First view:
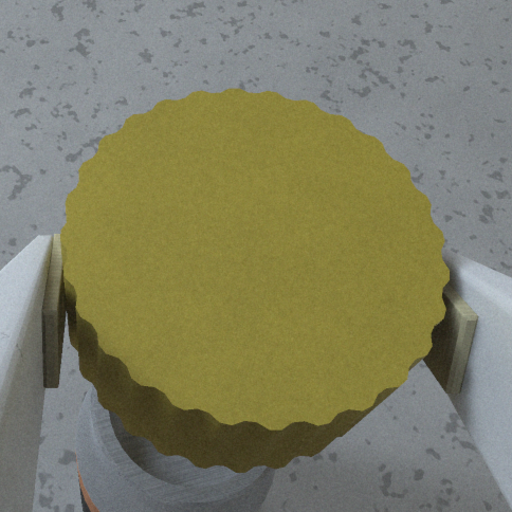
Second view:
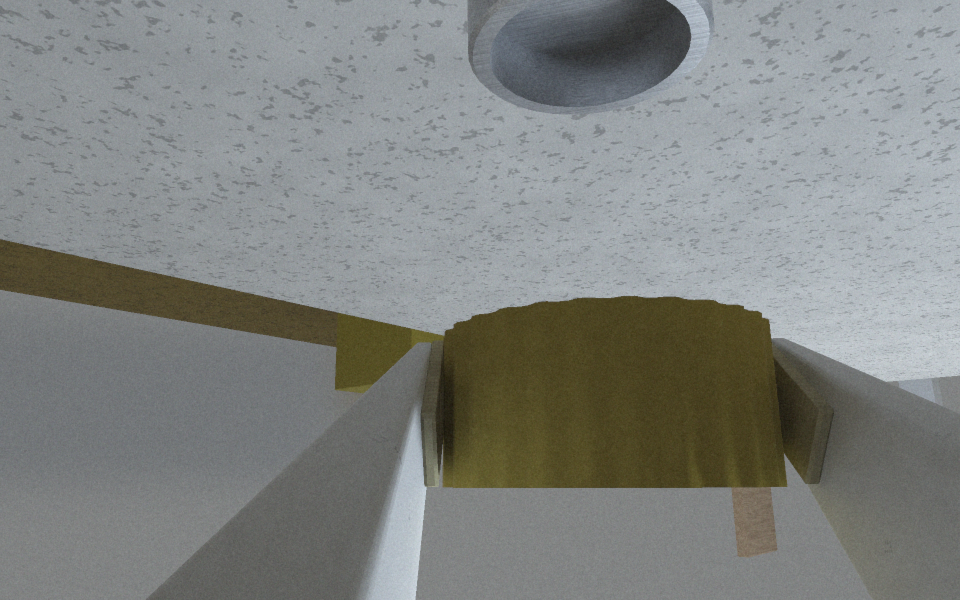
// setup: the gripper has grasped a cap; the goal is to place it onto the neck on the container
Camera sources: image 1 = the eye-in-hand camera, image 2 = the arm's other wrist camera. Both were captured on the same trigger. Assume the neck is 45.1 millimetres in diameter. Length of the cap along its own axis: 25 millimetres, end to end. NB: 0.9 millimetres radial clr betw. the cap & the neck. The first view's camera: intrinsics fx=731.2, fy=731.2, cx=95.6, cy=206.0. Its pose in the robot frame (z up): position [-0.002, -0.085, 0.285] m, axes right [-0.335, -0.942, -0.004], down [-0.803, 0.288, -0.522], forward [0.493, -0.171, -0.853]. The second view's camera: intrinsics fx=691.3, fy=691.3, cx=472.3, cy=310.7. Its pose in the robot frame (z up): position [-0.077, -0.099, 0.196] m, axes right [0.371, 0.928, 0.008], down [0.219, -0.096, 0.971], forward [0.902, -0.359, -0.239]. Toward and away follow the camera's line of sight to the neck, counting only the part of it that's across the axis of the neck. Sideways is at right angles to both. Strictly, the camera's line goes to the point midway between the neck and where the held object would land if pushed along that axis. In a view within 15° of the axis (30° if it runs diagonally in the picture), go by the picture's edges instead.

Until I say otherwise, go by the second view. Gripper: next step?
It's lined up and straight, so guide it straight on.
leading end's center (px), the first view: (225, 307)
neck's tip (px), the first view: (188, 402)
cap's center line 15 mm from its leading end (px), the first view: (240, 266)
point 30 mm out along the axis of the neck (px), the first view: (204, 357)
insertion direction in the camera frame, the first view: [0.00, 0.52, 0.85]
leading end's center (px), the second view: (600, 336)
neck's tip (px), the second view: (588, 55)
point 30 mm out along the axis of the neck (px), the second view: (596, 205)
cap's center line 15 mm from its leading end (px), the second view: (604, 426)
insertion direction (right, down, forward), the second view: [-0.01, -0.97, 0.24]
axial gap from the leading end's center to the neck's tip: 53.8 mm
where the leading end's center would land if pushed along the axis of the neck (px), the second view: (585, 55)
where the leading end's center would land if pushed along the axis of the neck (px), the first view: (190, 401)
